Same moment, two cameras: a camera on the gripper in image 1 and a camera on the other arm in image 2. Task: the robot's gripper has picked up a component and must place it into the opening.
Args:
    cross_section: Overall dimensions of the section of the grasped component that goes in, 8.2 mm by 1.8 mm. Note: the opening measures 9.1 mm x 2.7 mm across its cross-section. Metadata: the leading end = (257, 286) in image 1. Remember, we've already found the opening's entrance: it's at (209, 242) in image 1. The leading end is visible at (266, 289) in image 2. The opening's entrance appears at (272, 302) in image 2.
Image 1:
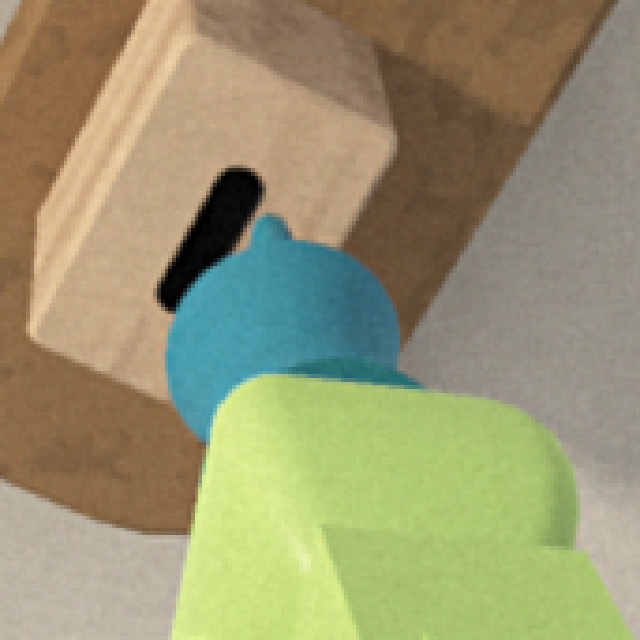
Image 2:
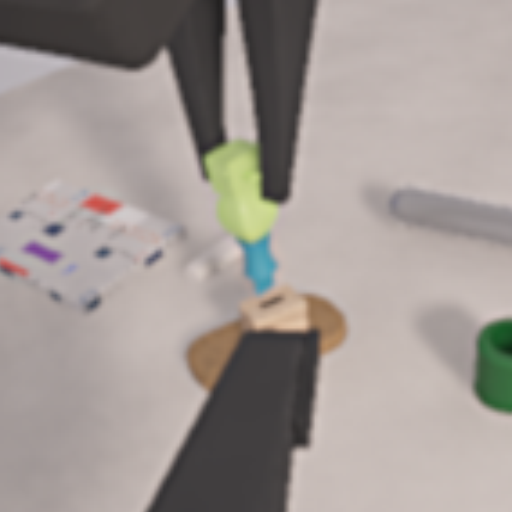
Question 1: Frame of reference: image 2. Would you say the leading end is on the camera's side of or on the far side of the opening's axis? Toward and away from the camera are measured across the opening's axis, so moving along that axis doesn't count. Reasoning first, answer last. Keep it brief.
Image 2: leading end at (266, 289), opening at (272, 302)
Image 1: leading end at (257, 286), opening at (209, 242)
Let g be the gap along the axis, d the offset away from image 2's camera, and s the offset to the right in image 2
s ≈ -1.3 mm
In image 2 it looks 4.3 mm out along the axis: 0.78 g + 0.63 d = 4.3
In image 1 it looks 2.3 mm across the axis (right is positive): 0.58 d - 0.82 s = 2.3
Solving: g = 3.8 mm, d = 2.1 mm
So: far side
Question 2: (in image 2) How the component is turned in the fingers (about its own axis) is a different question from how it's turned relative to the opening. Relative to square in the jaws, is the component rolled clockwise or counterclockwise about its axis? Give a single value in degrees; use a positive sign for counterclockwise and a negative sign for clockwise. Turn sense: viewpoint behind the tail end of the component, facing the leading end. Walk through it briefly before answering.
Across its leading end, its midline runs from (258, 296) to (274, 283)
Square in the fingers, that would run from (259, 296) to (272, 283)
So it's rolled about 9° clockwise
So: -9
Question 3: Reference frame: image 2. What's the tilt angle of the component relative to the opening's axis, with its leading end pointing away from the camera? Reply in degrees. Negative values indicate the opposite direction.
-3
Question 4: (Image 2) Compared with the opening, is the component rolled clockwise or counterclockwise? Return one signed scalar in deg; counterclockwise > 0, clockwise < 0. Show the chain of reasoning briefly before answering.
Across its leading end, its midline runs from (258, 296) to (274, 283)
Matched to the opening, that would run from (256, 294) to (276, 284)
So it's rolled about 17° counterclockwise
So: 17
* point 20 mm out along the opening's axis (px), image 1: (220, 414)
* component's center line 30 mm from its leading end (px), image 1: (363, 567)
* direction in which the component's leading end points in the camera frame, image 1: [-0.14, -0.53, 0.84]
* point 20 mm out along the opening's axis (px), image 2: (265, 253)
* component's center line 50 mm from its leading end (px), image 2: (234, 157)
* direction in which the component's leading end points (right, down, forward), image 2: [0.11, 0.75, 0.65]
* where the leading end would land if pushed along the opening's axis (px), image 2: (267, 298)
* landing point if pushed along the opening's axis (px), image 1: (254, 256)
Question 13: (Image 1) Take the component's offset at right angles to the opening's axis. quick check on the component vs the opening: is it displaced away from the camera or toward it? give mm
away from the camera, 1.0 mm
